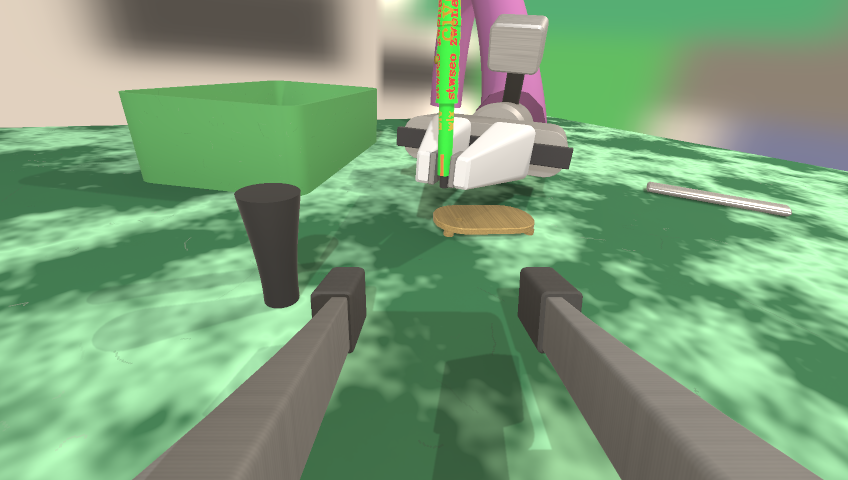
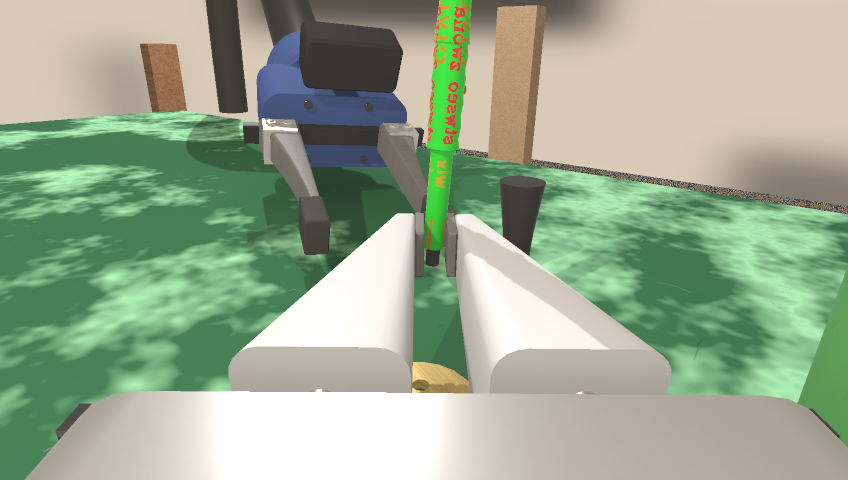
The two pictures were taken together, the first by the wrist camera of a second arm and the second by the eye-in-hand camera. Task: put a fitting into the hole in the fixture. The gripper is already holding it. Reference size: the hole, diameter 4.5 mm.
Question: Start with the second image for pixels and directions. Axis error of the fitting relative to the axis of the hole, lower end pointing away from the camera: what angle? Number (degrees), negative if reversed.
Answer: 0
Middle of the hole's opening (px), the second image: (420, 385)
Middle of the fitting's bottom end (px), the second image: (431, 264)
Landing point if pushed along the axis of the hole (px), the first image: (439, 236)
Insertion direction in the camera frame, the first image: [-0.06, 0.90, 0.44]
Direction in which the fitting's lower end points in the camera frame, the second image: [-0.08, 0.93, 0.36]
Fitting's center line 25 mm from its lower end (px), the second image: (439, 178)
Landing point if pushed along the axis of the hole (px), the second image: (430, 334)
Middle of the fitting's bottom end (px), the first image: (444, 187)
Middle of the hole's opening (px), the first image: (459, 219)
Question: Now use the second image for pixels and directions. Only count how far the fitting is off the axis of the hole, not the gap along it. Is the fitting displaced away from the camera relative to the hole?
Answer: Yes
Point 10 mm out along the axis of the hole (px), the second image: (421, 352)
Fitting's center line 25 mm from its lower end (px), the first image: (446, 125)
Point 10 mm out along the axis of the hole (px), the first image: (461, 201)
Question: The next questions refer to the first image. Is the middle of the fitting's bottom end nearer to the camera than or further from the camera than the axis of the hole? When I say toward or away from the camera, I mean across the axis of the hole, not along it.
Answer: Nearer
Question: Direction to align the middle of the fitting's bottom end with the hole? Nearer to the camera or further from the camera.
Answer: Further
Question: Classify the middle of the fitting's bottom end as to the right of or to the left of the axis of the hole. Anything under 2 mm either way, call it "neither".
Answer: Left
